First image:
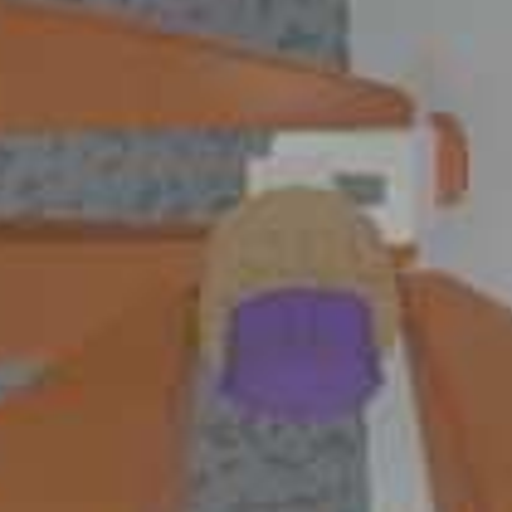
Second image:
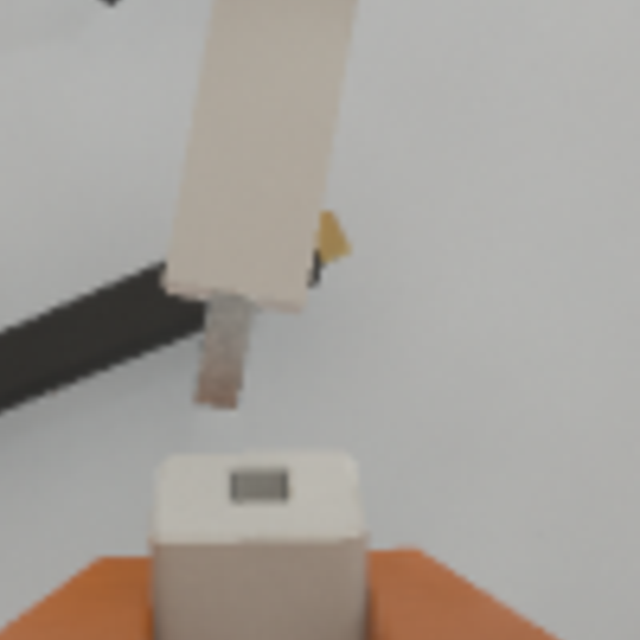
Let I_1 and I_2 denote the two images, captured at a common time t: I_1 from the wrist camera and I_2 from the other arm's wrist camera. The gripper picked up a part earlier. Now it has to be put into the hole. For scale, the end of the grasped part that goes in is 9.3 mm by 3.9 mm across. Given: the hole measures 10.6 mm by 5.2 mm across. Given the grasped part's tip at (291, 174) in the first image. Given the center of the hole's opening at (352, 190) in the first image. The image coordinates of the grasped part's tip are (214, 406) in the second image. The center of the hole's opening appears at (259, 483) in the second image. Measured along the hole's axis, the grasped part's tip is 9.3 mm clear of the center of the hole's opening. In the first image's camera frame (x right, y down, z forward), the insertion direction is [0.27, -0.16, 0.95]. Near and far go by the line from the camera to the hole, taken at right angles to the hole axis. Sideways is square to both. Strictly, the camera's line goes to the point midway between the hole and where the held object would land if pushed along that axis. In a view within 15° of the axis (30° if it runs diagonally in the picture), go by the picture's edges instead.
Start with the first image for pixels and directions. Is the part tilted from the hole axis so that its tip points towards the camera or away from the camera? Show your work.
Tip at (291, 174)
50 mm back along its center line: (298, 295)
If it were straight, that would be at (177, 219)
The difference has a component of 70.1 px towards the camera
At about 7.51 px/mm, that's 70.1 / 7.51 = 9.3 mm
Its back end leans asin(9.3 / 50) = 11° that way, so its tip points away from the camera
Answer: away

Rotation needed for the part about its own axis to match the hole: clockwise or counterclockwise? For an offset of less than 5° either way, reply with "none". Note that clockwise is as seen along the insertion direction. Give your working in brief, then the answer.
Across its tip, its midline runs from (263, 176) to (319, 172)
Matched to the hole, that would run from (263, 176) to (319, 172)
So it's rolled about 0°
Answer: none

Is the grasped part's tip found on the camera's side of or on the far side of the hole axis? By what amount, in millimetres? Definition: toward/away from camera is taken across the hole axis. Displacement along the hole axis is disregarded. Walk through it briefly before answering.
The first image: tip at (291, 174), hole at (352, 190)
The second image: tip at (214, 406), hole at (259, 483)
Let g be the gap along the axis, d the offset away from the first image's camera, and s the offset downward in the first image
s ≈ -6.3 mm
In the first image it looks 7.5 mm out along the axis: 0.27 g + 0.96 d + 0.05 s = 7.5
In the second image it looks 6.6 mm out along the axis: 0.95 g - 0.28 d + 0.12 s = 6.6
Solving: g = 9.4 mm, d = 5.5 mm
Answer: far side, 5.5 mm

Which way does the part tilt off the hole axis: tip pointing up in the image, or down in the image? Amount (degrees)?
up, 17°
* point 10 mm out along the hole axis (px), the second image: (256, 375)
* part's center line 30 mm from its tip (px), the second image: (274, 63)
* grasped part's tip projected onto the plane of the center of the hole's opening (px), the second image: (218, 511)
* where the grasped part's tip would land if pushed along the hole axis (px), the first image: (307, 168)

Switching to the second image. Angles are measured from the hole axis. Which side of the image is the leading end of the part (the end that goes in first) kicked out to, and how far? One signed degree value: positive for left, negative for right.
12°

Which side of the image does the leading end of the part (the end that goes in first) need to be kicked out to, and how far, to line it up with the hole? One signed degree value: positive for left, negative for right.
-12°

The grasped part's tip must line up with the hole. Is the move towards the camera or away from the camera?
away
